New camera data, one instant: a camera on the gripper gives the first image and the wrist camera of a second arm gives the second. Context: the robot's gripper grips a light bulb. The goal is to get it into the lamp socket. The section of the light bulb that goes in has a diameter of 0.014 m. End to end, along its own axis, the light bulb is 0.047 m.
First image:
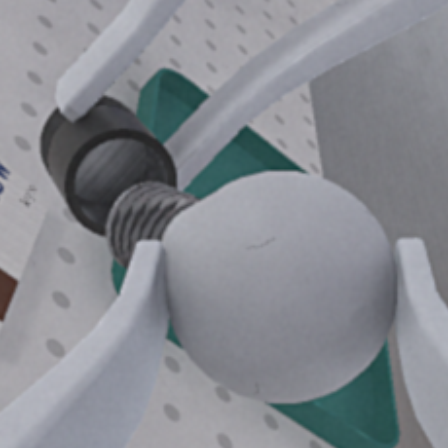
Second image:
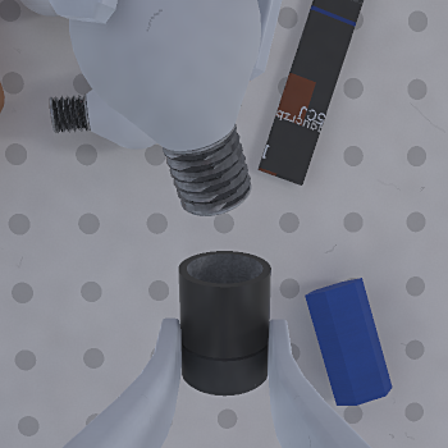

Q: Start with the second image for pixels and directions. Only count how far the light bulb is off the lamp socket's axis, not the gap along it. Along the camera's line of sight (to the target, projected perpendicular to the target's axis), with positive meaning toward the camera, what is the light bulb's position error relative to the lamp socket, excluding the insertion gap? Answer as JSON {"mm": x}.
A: {"mm": -2}
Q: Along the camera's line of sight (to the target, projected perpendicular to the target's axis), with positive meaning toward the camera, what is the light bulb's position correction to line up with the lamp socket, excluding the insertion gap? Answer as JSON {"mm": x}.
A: {"mm": 2}
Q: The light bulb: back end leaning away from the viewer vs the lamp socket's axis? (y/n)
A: No
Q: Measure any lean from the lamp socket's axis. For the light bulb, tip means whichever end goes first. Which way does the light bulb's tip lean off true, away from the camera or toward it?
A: Away
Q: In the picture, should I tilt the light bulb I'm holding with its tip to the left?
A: Yes
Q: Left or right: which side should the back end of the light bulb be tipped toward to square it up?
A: Right
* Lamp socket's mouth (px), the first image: [121, 184]
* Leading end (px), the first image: [143, 226]
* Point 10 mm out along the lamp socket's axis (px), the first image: [136, 204]
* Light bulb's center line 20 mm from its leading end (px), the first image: [227, 263]
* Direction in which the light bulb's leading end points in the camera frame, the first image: [-0.67, -0.31, 0.67]
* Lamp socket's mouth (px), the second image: [224, 268]
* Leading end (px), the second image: [216, 195]
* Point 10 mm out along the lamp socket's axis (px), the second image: [224, 218]
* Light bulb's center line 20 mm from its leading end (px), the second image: [186, 97]
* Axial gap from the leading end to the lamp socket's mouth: 14 mm
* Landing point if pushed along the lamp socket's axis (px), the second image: [217, 265]
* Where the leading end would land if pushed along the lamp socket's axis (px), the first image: [122, 197]
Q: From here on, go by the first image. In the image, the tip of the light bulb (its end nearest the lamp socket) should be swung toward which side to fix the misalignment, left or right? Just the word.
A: right
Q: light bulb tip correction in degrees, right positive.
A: 21
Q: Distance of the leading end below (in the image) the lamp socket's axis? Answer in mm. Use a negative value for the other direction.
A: 2
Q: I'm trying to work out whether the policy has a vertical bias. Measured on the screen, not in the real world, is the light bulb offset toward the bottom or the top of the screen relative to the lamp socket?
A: Bottom
